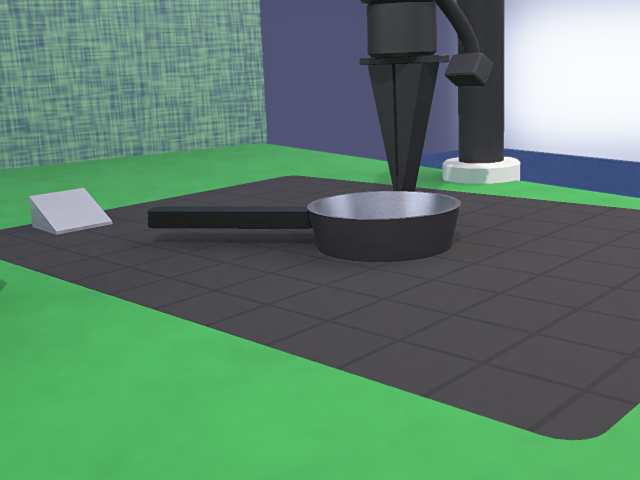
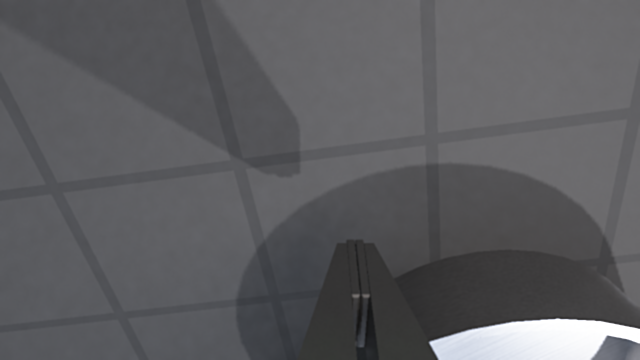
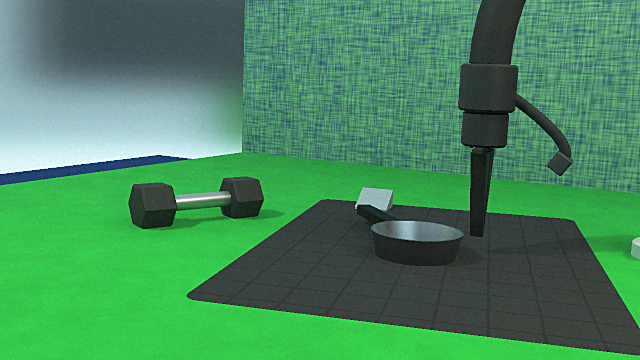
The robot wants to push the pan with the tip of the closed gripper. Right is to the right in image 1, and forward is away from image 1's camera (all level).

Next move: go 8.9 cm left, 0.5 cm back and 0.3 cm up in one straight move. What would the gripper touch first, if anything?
Nothing
